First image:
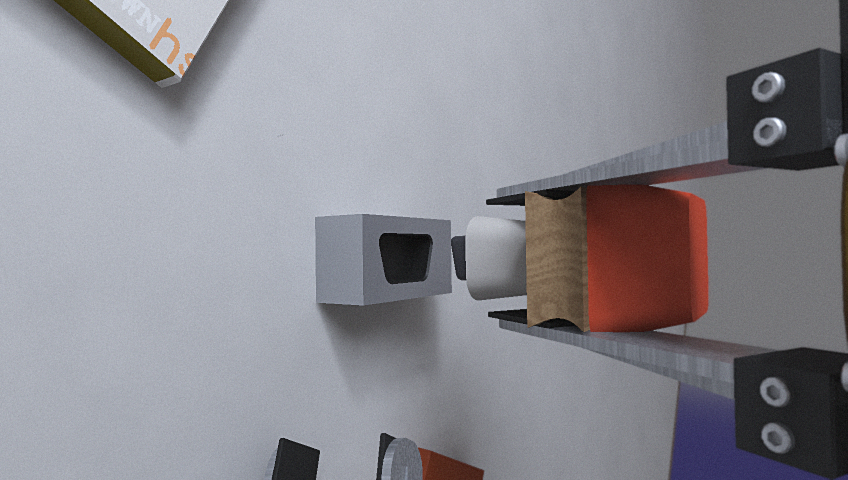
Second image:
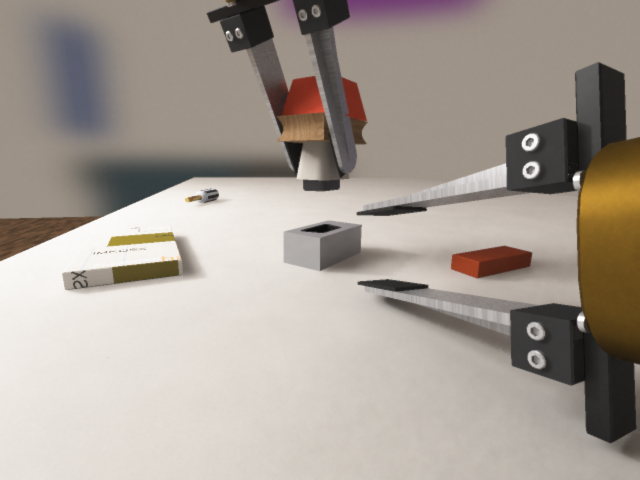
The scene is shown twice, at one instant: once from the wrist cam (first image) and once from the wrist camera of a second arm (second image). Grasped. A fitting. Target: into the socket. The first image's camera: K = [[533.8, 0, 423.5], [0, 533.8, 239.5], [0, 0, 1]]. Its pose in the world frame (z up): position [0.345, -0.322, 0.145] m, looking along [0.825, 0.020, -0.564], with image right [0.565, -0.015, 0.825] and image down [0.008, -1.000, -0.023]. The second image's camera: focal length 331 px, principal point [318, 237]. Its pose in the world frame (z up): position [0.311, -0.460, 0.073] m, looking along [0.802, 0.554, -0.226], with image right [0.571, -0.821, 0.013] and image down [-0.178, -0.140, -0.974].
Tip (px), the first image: [472, 257]
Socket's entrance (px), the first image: [407, 258]
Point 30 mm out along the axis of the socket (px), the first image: [476, 257]
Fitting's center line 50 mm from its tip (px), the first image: [616, 257]
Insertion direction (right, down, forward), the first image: [-0.83, 0.02, 0.56]
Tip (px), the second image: [323, 189]
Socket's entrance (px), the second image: [322, 228]
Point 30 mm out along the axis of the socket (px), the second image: [323, 188]
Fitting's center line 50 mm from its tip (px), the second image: [324, 117]
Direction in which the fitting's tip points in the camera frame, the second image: [-0.01, 0.97, 0.23]
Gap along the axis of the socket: 2.87 cm
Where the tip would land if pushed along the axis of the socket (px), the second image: [322, 228]
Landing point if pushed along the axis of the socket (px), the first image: [407, 258]
